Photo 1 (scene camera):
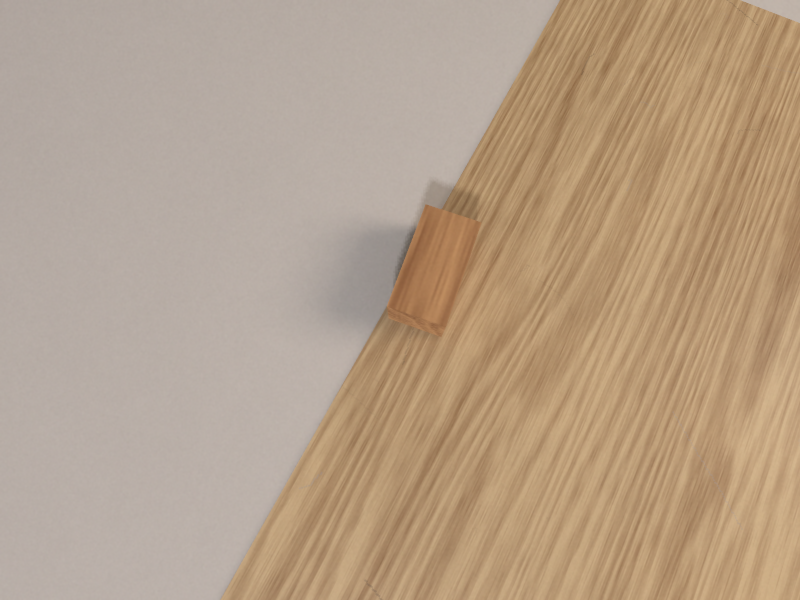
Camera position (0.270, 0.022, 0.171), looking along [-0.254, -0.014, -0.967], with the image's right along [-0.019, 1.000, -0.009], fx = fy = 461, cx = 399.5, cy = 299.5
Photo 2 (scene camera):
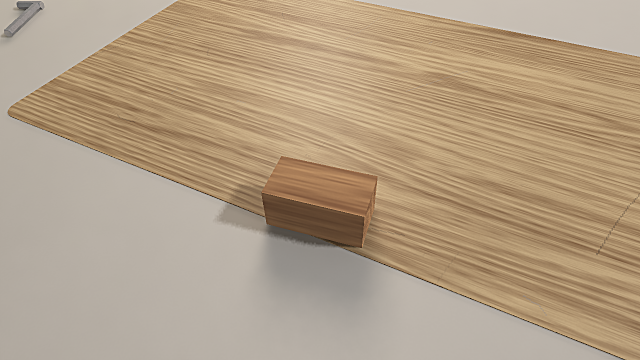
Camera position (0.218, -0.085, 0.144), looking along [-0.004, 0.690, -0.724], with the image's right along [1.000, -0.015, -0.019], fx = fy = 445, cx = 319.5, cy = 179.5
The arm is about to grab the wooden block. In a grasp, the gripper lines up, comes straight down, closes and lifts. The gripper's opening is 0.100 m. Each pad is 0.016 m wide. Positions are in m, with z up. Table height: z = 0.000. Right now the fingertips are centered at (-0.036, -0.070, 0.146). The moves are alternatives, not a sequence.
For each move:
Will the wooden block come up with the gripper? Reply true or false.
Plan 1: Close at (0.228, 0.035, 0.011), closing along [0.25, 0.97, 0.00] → true
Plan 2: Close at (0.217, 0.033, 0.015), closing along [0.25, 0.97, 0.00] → true
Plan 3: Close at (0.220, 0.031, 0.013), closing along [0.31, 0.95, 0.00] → true
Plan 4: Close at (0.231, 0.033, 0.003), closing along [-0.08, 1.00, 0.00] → true
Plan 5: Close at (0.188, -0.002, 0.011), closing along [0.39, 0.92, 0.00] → false
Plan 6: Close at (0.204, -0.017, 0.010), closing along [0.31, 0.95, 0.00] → false
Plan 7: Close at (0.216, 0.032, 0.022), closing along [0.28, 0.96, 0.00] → false
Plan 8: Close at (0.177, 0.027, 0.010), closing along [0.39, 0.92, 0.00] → false
